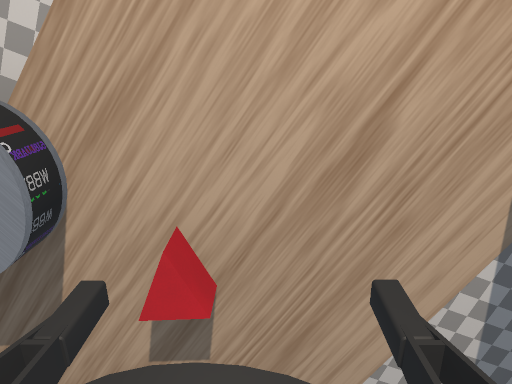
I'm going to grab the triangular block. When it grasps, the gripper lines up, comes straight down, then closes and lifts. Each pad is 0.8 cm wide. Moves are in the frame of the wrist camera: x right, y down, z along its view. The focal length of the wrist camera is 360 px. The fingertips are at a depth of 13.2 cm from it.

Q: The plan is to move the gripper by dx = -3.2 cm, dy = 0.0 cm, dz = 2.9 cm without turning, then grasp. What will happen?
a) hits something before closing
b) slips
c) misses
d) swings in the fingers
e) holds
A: c
